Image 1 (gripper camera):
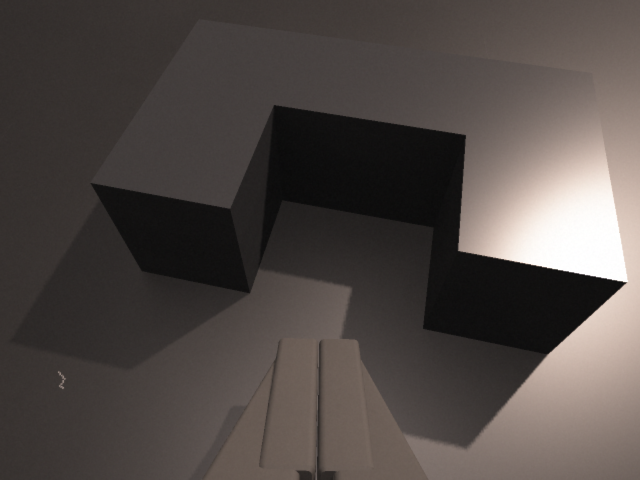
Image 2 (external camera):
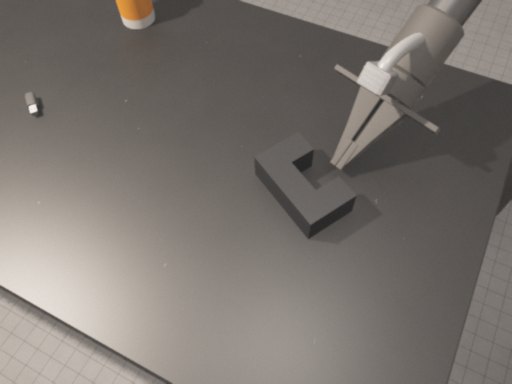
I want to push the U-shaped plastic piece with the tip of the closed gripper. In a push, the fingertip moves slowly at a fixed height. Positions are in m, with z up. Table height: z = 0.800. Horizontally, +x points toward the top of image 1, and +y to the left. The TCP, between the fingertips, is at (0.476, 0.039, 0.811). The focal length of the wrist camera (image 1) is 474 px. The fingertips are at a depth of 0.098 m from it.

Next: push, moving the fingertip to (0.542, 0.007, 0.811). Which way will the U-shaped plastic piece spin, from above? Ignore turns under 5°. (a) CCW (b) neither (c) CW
a

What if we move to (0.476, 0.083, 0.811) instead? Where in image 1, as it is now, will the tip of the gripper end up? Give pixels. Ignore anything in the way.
(102, 362)
